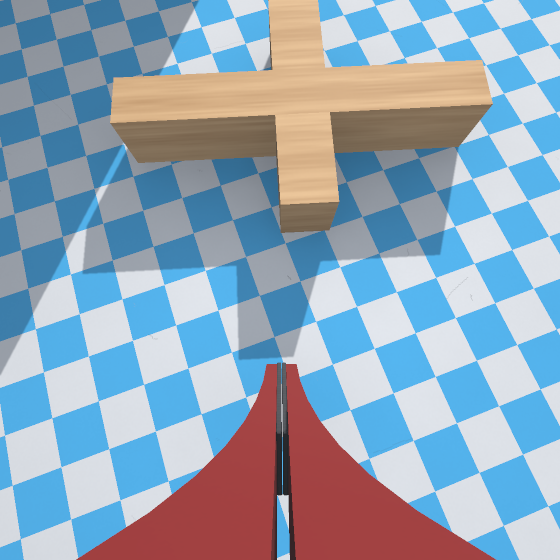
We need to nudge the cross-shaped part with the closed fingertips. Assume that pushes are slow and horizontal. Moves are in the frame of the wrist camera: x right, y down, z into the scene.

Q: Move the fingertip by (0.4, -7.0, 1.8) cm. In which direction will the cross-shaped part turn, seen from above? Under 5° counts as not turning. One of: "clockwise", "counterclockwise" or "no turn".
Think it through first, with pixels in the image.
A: The push goes from (281, 387) to (293, 172).
In the image, it goes mostly up.
The center of mass is at (298, 114).
The push's line passes through the center of mass.
Pushing up, through the center of mass, slides it with almost no turn.
Answer: no turn

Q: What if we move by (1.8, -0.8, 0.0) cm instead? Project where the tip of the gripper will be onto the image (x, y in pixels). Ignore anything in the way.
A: (342, 362)

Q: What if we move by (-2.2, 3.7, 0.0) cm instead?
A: (207, 509)

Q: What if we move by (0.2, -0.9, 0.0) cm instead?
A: (289, 359)
